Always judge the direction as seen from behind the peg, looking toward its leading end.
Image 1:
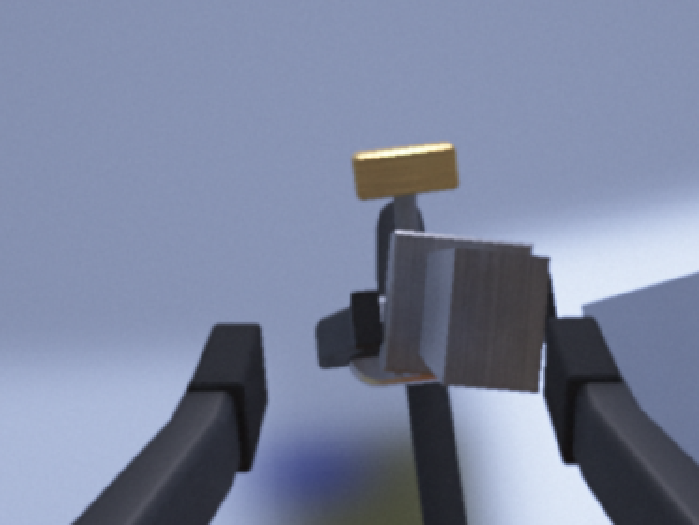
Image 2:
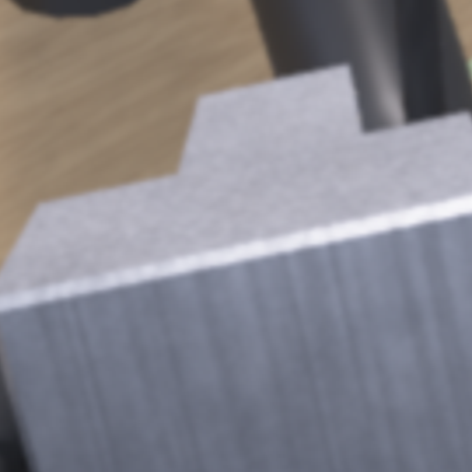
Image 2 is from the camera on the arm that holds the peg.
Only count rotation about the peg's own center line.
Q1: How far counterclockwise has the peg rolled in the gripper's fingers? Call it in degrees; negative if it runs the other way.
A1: 11
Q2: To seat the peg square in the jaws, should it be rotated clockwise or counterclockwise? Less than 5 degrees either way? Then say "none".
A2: clockwise
